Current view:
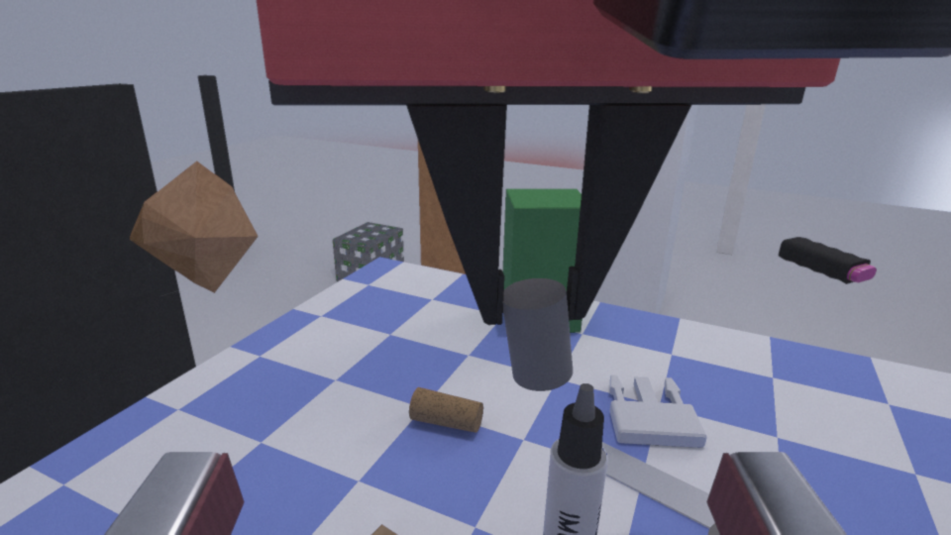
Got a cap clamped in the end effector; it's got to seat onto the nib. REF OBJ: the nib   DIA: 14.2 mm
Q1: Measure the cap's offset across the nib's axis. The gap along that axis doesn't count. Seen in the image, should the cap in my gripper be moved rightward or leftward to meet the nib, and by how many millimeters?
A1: Rightward, 13.9 mm

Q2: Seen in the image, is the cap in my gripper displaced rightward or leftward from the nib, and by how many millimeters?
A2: Leftward, 13.9 mm

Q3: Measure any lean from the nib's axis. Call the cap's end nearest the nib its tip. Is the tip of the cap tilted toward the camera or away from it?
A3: away

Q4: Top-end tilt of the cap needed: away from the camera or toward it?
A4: The top end needs tilting 4° away from the camera.

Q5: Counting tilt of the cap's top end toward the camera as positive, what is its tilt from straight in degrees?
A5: 4°

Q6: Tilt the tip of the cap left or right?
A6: Left

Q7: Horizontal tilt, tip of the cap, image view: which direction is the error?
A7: Right

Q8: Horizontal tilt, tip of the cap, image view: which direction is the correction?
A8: Left

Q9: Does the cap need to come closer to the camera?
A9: Yes.

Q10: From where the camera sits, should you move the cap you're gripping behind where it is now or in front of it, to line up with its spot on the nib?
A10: In front

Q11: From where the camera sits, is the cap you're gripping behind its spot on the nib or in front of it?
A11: Behind
